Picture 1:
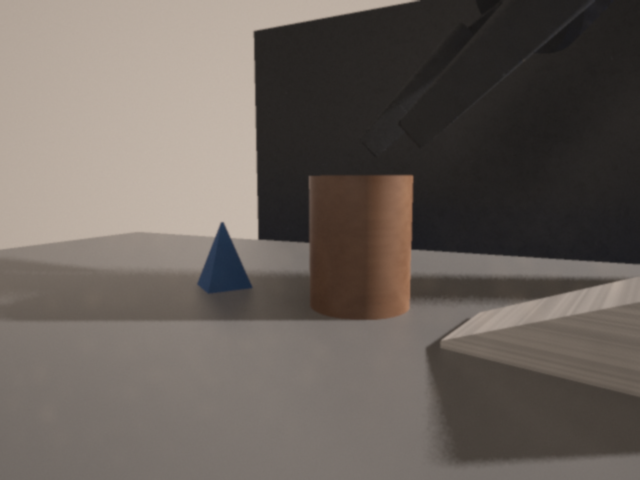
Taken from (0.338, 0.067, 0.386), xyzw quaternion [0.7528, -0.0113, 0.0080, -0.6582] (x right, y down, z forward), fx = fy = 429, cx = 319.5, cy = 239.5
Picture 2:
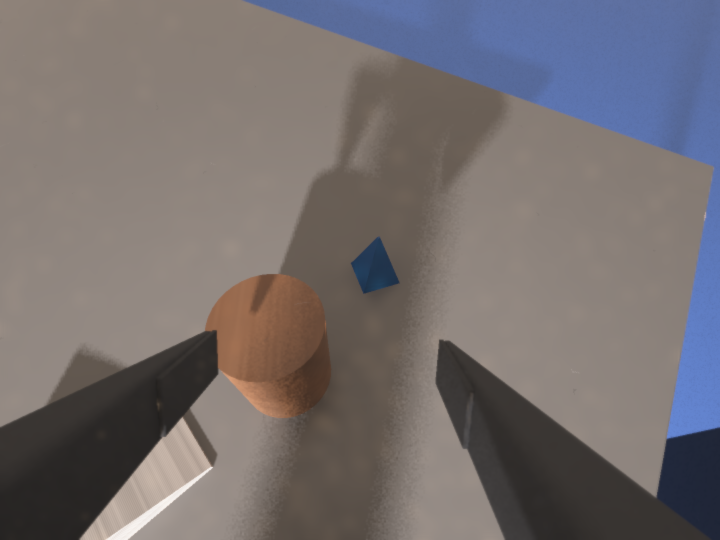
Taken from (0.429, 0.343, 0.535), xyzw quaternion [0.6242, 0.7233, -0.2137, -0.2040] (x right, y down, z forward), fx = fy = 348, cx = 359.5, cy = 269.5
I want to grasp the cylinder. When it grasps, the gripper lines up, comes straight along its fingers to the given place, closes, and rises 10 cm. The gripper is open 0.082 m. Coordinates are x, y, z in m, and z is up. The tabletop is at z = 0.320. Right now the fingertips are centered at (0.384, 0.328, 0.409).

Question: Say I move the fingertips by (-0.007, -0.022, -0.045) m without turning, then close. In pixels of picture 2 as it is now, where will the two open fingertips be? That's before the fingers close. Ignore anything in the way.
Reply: (207, 366) and (372, 373)

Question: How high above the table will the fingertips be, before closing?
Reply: 0.044 m

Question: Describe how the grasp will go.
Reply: It's held firmly, and lifts cleanly.

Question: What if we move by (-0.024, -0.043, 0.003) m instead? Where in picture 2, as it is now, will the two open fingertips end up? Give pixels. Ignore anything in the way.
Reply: (135, 278) and (335, 287)

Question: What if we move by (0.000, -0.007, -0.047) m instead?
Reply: (233, 386) and (401, 393)

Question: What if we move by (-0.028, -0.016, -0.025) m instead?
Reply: (223, 310) and (393, 317)

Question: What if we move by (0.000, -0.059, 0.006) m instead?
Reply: (58, 323) and (281, 332)

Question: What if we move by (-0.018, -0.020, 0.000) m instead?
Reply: (187, 304) and (389, 312)

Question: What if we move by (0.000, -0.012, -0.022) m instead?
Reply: (207, 367) and (398, 375)

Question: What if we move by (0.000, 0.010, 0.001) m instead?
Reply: (242, 354) and (464, 363)
